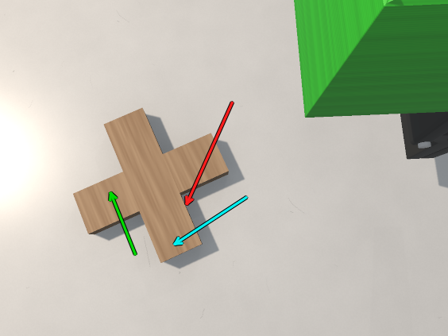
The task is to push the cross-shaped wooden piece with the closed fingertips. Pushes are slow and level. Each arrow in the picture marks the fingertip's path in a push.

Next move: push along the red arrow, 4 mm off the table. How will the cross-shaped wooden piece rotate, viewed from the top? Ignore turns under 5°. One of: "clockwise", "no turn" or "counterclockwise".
clockwise
